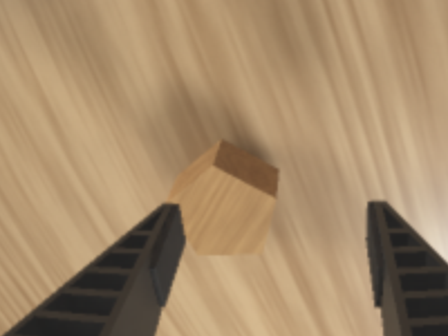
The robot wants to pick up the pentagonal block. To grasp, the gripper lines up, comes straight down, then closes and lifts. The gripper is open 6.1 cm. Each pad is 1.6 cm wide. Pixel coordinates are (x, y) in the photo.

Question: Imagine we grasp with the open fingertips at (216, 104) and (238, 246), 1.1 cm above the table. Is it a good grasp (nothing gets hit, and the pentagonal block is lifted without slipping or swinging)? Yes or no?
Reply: Yes
